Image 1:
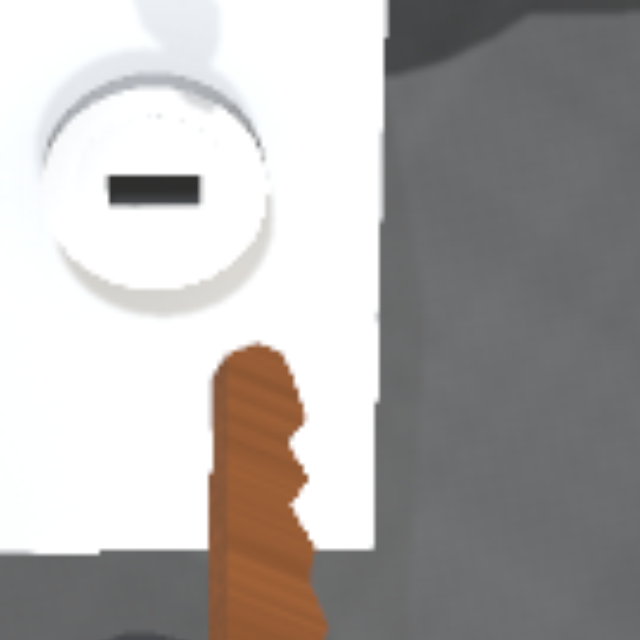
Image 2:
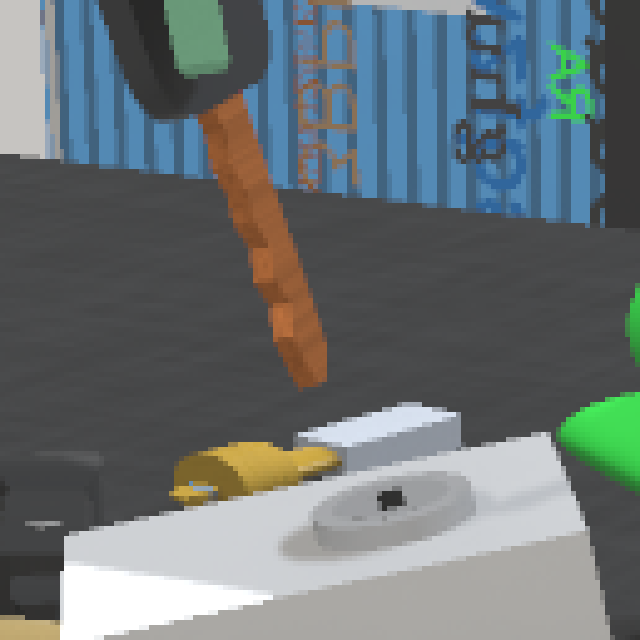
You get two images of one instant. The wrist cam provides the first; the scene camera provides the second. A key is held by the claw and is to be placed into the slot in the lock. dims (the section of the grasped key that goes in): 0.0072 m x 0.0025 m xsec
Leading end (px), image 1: [261, 359]
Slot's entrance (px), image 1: [154, 190]
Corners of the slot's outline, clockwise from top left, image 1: [107, 175], [200, 174], [200, 205], [108, 207]
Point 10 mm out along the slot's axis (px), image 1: [154, 251]
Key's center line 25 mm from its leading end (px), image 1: [270, 614]
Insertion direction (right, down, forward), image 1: [0.01, -0.37, 0.93]
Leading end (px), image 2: [312, 383]
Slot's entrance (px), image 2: [391, 499]
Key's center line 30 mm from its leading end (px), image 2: [221, 117]
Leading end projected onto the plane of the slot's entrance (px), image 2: [347, 528]
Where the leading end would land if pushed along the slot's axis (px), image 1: [250, 247]

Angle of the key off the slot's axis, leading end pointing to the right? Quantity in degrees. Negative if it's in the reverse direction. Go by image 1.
2

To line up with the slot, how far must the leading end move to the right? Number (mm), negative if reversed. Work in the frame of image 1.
-7.6

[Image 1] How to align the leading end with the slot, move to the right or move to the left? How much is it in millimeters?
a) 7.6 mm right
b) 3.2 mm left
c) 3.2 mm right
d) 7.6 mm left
d

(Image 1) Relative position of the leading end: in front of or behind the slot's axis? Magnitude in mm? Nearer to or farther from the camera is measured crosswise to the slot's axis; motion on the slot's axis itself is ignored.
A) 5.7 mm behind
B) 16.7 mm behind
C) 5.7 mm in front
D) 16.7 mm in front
A

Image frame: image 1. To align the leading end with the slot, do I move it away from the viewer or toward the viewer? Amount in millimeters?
Toward, 5.7 mm

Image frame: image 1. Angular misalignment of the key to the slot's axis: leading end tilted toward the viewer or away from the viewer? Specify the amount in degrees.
Toward, 5 degrees

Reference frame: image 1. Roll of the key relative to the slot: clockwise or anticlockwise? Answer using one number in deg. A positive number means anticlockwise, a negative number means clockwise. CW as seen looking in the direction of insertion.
-28

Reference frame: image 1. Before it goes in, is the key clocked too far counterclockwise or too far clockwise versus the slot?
clockwise

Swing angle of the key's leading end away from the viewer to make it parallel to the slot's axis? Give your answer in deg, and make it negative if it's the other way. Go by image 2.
2
